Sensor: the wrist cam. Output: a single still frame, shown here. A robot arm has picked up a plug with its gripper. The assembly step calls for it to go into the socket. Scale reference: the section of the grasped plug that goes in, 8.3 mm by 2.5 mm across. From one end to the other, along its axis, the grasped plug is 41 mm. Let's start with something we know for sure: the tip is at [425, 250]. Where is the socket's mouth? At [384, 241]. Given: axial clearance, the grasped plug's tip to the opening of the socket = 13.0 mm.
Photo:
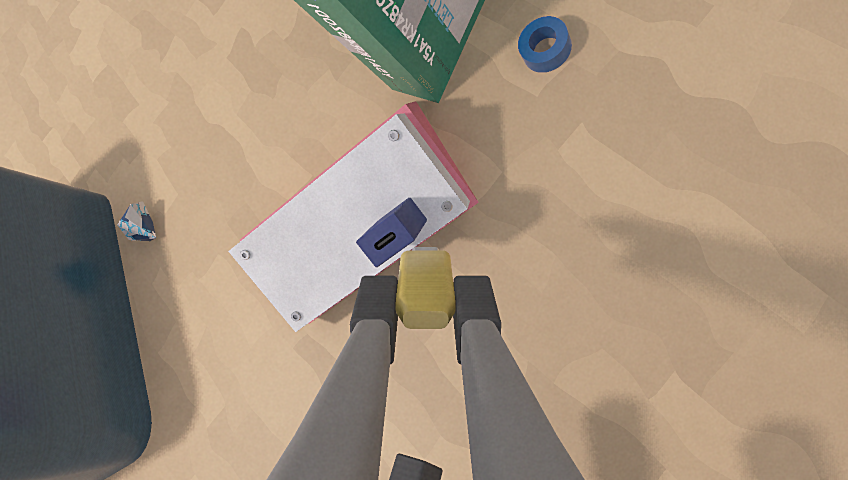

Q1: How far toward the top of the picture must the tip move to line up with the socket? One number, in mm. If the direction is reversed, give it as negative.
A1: -1.1
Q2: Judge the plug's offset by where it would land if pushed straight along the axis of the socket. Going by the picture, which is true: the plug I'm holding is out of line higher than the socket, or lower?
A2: higher
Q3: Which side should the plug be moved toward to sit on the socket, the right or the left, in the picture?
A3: left
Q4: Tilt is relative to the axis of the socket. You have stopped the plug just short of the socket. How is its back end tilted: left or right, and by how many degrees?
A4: Right, 8°
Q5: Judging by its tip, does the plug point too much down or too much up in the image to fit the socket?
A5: up
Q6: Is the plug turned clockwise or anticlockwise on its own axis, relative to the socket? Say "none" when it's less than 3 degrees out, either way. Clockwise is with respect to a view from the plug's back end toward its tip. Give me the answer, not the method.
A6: Clockwise
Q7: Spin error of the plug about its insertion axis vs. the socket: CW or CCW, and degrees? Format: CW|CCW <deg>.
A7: CW 38
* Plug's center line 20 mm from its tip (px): [425, 279]
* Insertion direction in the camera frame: [0.14, -0.26, 0.95]
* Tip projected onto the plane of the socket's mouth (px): [431, 239]
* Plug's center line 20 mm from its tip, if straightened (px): [414, 271]
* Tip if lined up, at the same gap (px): [375, 251]
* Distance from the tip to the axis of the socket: 15.7 mm
